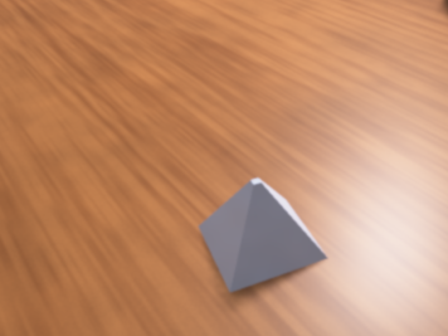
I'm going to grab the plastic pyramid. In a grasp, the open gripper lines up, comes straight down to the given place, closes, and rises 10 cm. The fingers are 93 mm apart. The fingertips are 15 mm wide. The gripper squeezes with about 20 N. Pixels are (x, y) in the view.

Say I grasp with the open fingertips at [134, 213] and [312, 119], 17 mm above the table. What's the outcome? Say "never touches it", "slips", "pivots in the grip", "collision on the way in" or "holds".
never touches it
